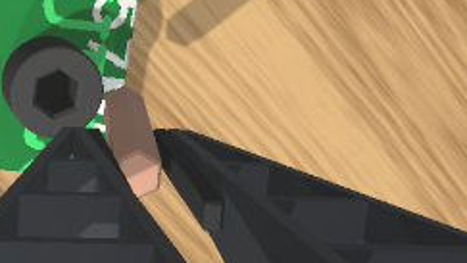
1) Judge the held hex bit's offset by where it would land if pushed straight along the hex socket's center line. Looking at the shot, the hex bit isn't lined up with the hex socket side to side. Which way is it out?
Right

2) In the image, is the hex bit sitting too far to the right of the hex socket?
Yes

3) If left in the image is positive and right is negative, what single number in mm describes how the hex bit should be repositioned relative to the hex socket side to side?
+11.8 mm

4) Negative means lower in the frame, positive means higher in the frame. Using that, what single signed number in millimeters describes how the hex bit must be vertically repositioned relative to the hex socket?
+2.3 mm

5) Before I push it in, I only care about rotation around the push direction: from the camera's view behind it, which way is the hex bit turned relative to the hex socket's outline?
Counterclockwise

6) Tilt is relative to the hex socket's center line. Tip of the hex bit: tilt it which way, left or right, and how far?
13° to the left
